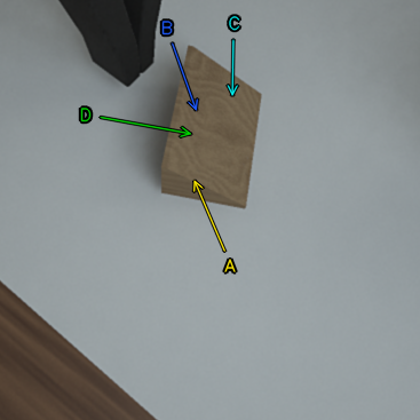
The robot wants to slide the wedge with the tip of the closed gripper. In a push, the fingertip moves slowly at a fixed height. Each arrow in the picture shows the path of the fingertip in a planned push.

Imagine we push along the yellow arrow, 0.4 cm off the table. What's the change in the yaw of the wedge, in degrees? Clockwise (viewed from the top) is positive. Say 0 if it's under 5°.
13
